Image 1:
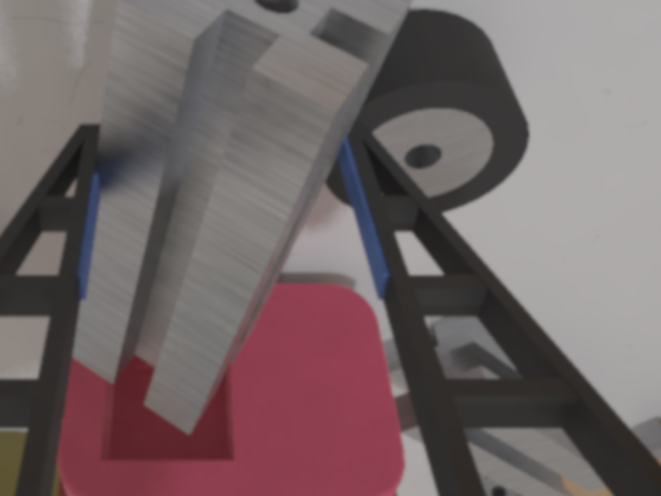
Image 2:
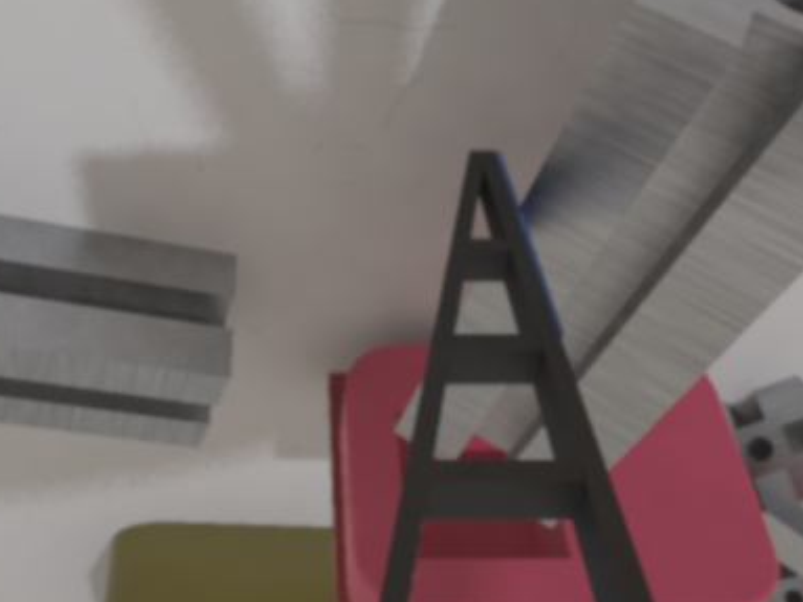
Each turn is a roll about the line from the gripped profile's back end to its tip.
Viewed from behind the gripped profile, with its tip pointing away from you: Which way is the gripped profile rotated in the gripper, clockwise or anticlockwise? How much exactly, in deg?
30° clockwise

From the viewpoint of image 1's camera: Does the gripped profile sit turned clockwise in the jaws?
yes

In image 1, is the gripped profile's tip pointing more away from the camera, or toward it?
away
